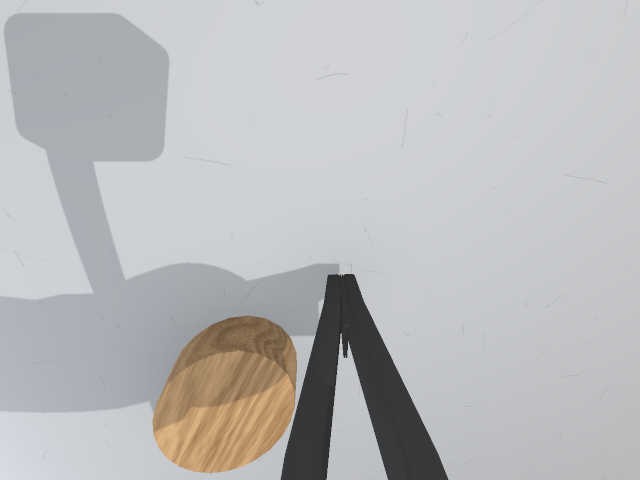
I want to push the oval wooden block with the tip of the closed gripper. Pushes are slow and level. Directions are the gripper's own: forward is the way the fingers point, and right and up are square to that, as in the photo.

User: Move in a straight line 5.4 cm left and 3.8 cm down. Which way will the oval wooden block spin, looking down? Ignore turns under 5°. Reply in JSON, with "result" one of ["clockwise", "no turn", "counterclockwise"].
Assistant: {"result": "counterclockwise"}

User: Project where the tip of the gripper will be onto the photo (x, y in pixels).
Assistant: (234, 348)

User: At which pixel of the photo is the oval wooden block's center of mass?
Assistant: (226, 401)
